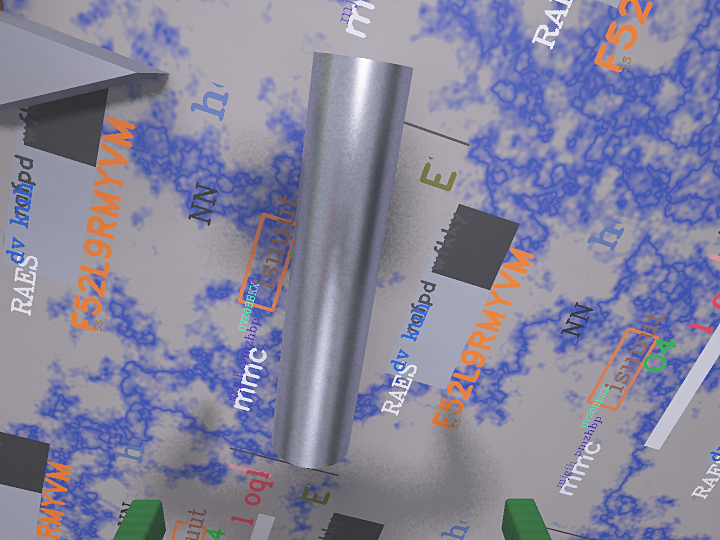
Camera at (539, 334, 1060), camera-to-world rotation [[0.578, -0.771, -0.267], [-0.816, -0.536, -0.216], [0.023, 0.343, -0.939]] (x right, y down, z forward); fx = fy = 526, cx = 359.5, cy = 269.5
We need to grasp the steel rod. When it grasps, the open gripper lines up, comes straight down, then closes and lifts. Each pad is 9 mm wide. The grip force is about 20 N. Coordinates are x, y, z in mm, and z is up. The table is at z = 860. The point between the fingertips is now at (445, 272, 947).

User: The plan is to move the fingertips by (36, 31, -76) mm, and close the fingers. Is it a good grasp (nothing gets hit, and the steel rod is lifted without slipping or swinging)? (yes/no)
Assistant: yes
